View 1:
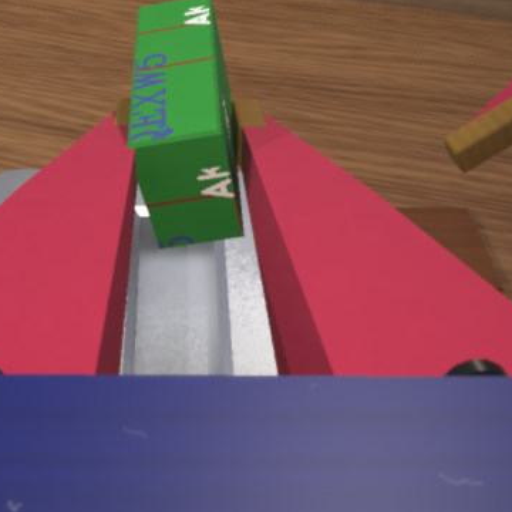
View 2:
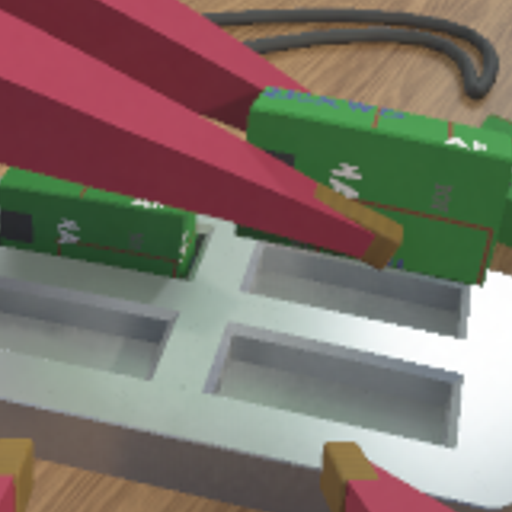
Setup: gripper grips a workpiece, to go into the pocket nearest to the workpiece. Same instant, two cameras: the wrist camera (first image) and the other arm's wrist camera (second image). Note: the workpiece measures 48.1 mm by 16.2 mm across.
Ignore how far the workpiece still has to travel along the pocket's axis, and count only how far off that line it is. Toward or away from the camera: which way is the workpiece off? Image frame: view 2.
Toward the camera

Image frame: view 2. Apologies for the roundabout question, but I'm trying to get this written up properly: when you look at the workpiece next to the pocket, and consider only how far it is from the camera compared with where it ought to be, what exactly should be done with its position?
Move it farther from the camera

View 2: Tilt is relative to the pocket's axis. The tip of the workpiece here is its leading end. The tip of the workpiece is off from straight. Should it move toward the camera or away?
away
